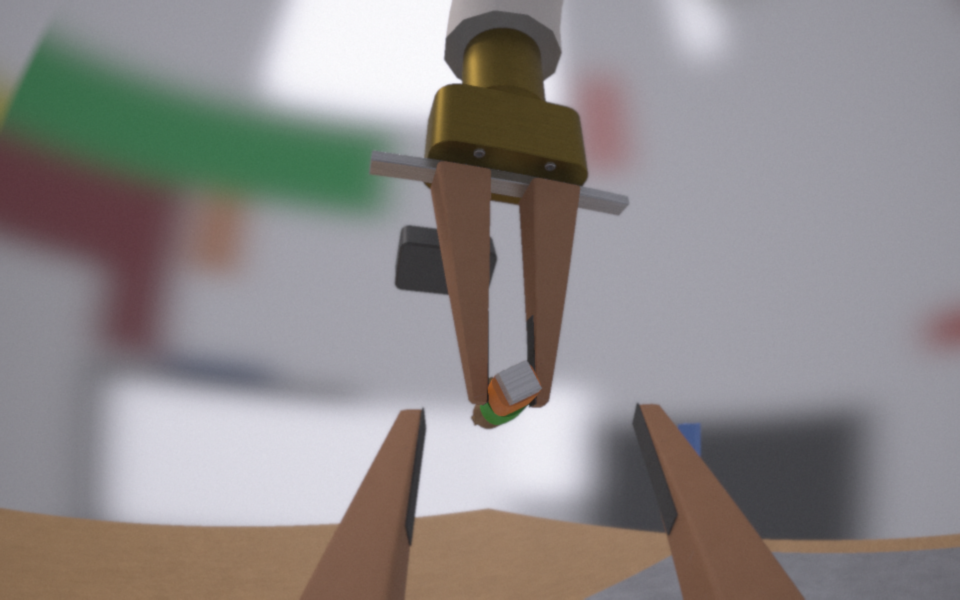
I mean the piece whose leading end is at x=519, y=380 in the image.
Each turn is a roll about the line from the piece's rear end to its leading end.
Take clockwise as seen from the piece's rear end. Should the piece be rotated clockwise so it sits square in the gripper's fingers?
no
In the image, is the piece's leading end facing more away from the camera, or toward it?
toward
